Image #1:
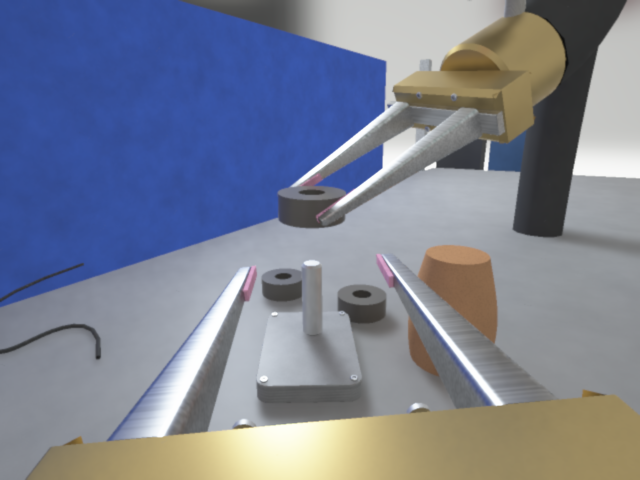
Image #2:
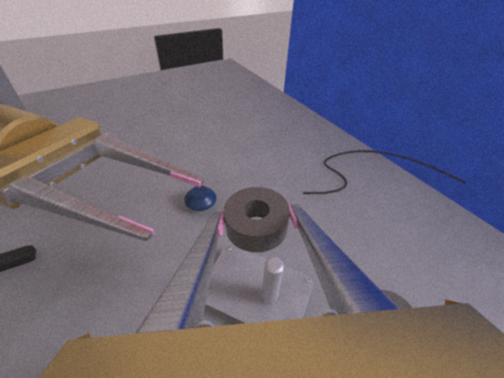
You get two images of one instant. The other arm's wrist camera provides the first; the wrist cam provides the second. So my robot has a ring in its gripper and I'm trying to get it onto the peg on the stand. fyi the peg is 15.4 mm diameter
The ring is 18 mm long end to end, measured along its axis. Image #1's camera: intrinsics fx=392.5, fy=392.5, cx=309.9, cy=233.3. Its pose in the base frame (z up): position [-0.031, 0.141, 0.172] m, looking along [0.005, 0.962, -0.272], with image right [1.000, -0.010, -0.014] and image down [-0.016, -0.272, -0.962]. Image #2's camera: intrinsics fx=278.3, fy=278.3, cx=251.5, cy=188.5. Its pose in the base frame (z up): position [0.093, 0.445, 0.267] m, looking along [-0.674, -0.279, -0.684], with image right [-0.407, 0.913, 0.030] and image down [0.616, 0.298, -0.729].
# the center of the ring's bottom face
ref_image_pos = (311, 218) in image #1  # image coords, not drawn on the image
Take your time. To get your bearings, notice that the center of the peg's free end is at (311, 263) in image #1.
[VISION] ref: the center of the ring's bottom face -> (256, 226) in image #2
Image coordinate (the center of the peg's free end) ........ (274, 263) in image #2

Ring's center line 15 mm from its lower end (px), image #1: (311, 197)
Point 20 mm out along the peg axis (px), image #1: (311, 237)
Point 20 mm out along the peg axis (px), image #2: (276, 249)
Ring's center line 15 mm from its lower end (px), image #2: (256, 212)
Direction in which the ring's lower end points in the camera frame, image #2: [0.01, 0.73, 0.68]
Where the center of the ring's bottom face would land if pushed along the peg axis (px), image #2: (254, 256)
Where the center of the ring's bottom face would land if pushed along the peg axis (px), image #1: (312, 271)

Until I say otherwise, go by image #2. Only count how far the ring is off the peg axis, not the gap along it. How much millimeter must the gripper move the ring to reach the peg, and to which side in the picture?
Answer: 16.7 mm to the right

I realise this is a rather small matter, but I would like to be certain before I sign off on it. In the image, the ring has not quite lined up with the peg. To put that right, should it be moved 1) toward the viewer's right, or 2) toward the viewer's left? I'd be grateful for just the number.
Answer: 1

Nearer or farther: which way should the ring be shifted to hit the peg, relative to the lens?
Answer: Nearer

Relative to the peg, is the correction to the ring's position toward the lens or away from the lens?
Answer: Toward the lens
